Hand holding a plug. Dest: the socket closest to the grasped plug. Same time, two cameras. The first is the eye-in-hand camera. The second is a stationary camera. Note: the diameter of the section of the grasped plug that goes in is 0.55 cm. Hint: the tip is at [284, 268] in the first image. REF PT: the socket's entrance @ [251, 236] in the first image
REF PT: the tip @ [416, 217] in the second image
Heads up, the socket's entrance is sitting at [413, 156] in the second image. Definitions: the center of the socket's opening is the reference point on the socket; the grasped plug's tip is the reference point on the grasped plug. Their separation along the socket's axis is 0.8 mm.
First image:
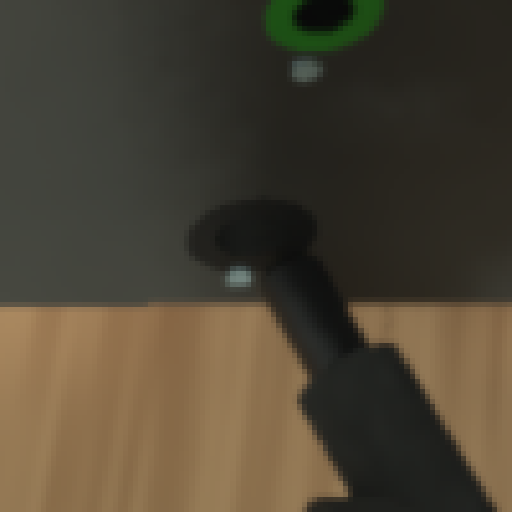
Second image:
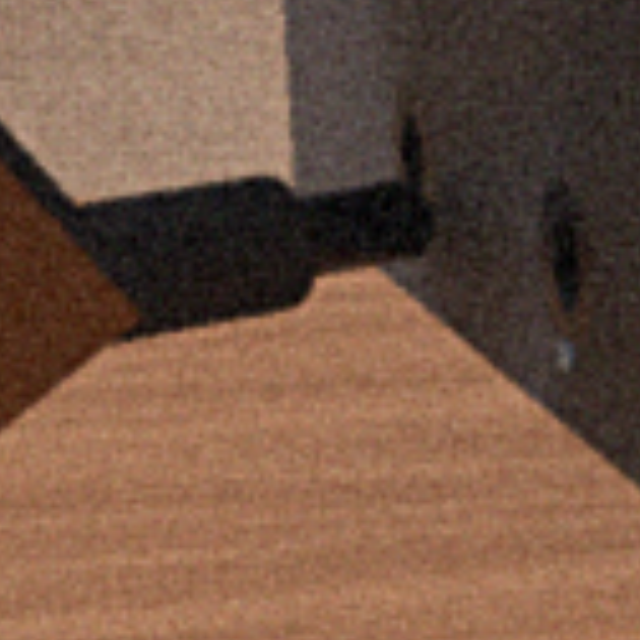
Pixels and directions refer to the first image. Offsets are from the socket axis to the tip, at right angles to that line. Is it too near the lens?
No
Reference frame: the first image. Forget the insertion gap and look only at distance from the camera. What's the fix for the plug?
Move it toward the camera.
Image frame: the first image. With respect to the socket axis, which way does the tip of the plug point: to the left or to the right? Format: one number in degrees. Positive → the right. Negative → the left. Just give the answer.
-21
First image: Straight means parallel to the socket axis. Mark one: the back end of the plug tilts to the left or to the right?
right
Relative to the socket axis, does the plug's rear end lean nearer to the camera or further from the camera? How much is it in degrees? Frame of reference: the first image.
Further, 5°
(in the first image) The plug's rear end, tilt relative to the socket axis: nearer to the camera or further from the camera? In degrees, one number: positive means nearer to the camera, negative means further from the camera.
-5
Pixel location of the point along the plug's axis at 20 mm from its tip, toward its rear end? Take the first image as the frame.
[404, 471]
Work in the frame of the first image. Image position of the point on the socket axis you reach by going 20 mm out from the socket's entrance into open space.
[278, 458]
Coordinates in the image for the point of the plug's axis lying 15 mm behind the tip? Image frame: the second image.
[221, 252]
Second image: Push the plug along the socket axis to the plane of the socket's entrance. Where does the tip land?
[429, 216]
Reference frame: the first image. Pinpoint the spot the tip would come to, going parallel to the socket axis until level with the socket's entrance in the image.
[283, 259]
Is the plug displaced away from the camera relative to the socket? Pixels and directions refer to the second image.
No
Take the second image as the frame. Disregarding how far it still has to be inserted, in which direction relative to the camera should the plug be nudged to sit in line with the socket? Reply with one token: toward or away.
away
